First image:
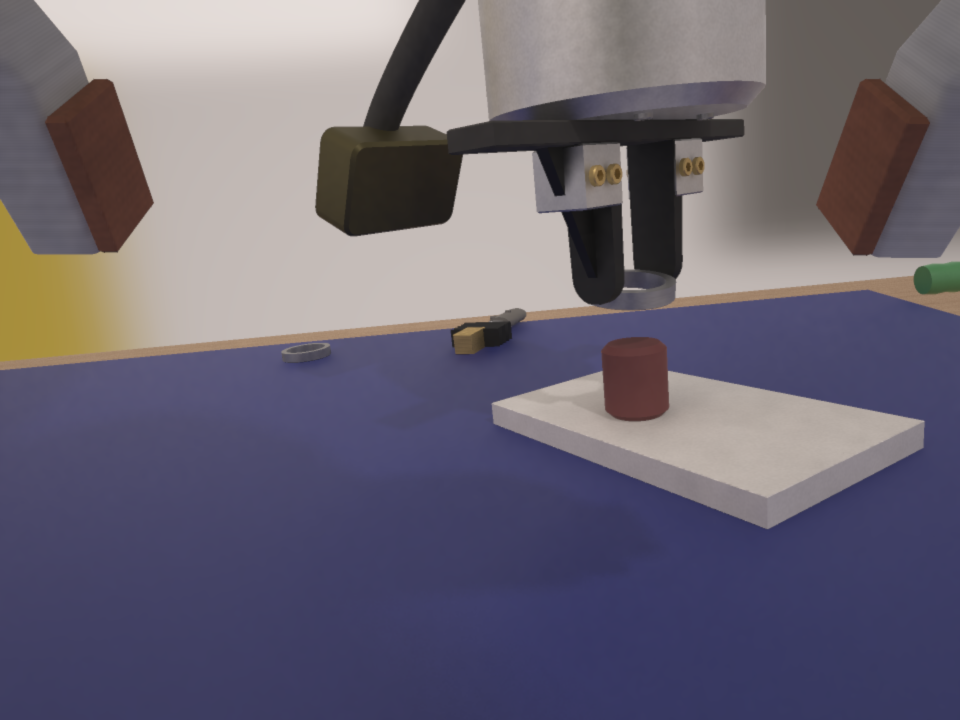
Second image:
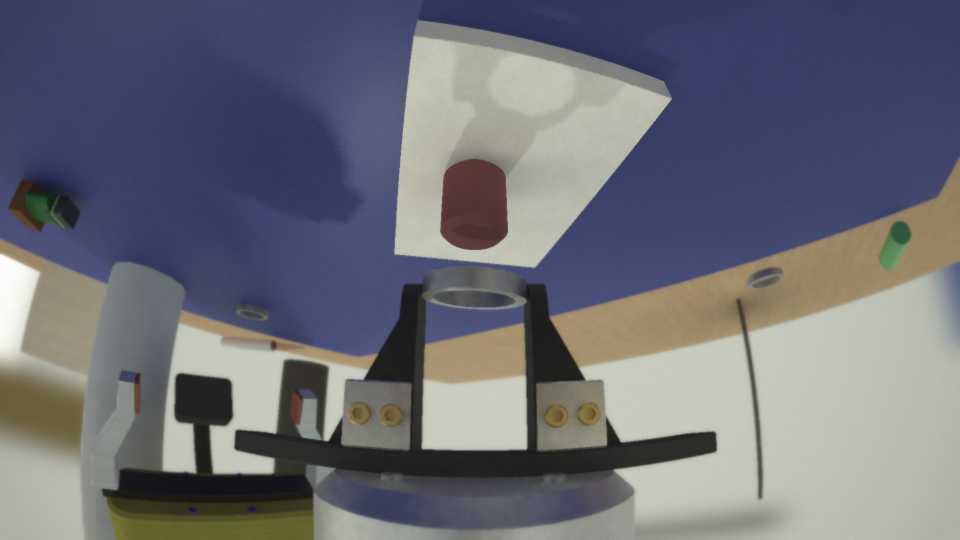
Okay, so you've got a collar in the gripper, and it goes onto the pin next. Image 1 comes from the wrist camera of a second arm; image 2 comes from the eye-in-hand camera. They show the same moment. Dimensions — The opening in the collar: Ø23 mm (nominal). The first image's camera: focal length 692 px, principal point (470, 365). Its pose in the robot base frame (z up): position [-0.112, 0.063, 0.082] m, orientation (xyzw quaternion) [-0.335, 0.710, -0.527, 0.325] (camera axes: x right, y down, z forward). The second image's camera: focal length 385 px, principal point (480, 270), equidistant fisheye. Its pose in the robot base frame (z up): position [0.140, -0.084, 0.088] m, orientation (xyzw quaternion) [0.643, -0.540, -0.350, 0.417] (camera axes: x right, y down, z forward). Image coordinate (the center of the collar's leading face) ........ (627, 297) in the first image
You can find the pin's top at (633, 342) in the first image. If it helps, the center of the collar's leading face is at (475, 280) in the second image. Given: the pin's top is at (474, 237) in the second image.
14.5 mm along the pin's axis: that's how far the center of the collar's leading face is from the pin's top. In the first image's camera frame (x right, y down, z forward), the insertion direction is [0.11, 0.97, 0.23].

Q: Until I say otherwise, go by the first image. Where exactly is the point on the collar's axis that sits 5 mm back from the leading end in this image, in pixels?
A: (628, 281)
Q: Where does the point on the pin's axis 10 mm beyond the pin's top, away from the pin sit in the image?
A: (631, 311)
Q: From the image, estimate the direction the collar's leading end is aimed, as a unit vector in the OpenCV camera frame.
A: [0.04, 0.93, 0.36]
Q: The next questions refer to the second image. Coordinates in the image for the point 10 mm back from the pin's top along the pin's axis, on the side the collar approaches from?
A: (473, 268)
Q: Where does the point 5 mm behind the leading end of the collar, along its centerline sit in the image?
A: (474, 298)
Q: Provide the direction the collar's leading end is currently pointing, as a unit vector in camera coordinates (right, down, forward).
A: [0.05, -0.96, 0.28]
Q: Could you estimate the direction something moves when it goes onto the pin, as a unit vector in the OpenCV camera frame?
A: [0.00, -0.91, 0.41]
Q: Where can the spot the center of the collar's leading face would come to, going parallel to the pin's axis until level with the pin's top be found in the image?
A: (475, 235)
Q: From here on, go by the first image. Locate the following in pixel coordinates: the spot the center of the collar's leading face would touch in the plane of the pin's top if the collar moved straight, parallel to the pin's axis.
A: (630, 341)
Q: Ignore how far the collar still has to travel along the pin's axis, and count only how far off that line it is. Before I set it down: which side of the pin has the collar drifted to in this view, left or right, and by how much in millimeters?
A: Left, 1.0 millimeters
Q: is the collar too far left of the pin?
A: yes
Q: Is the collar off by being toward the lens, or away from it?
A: Away from the lens, 1.2 mm.
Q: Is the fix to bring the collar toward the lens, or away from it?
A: Toward the lens, 1.2 mm.
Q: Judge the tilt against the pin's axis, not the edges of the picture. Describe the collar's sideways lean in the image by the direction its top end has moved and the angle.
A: Right, 5°
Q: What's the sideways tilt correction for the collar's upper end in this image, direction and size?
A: Left, 5°
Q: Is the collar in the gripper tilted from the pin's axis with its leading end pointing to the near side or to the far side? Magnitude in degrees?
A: Far side, 7 degrees
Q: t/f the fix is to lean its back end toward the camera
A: false
